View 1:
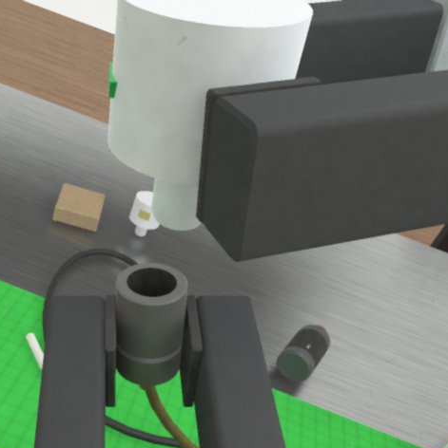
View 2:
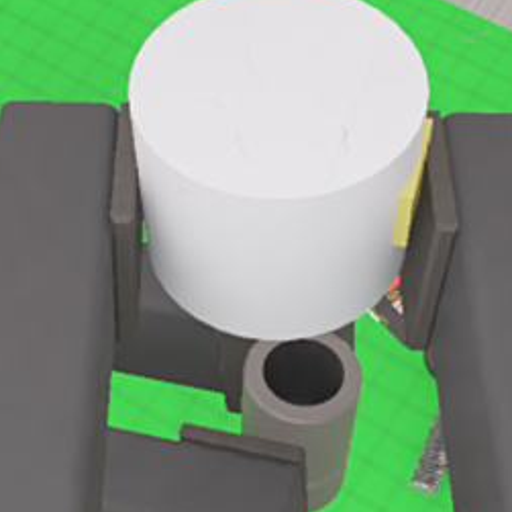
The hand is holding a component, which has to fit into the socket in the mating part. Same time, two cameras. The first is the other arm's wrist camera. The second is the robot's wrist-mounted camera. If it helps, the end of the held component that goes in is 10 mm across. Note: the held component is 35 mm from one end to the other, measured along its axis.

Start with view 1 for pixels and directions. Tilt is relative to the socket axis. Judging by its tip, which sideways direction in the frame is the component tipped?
Left
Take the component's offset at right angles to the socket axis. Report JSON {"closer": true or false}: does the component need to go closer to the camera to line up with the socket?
{"closer": false}
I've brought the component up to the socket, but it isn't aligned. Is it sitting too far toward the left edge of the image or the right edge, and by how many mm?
The right edge, 4.1 mm
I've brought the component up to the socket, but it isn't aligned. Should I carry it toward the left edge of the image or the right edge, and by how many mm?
The left edge, 4.1 mm
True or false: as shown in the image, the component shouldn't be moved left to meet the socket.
False
